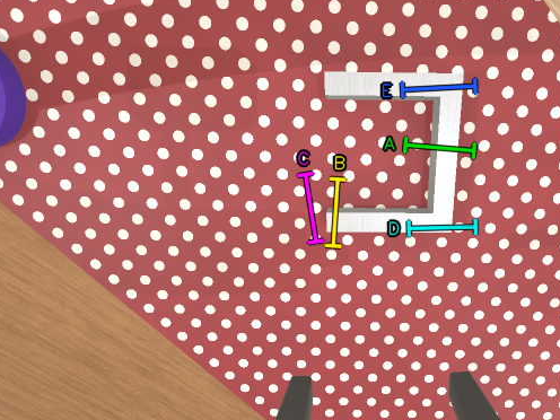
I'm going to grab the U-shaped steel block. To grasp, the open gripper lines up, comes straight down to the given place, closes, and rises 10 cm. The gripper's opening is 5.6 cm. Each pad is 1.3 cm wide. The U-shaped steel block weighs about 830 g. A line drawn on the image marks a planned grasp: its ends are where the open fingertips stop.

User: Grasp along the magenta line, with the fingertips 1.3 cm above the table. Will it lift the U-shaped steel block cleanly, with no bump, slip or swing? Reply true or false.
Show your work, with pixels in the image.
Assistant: Open fingertips: [305, 174] and [315, 241]
Way in: clear.
Between the pads: nothing. They close 0.5 cm to the side of it.
Answer: false
